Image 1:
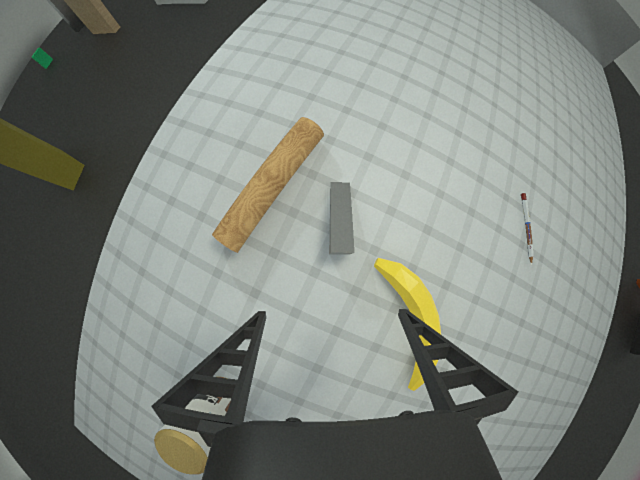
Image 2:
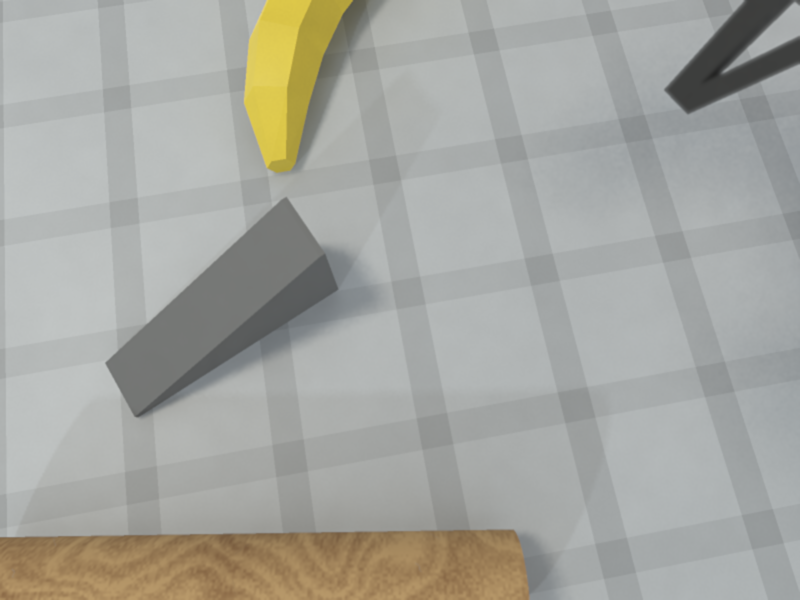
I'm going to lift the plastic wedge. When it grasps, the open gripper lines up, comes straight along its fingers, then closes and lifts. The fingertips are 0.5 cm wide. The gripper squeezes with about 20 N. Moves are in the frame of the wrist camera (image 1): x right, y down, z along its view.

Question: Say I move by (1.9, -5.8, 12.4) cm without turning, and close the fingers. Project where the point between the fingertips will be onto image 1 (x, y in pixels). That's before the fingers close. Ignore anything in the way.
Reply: (345, 226)

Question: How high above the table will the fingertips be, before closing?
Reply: 2.5 cm

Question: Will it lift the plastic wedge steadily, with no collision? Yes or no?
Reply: Yes

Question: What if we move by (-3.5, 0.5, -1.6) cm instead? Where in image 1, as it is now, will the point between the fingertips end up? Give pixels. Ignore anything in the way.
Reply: (270, 331)

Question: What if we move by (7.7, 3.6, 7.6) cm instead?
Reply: (410, 326)

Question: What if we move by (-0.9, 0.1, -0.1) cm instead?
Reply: (317, 317)

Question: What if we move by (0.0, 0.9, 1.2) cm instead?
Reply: (331, 323)
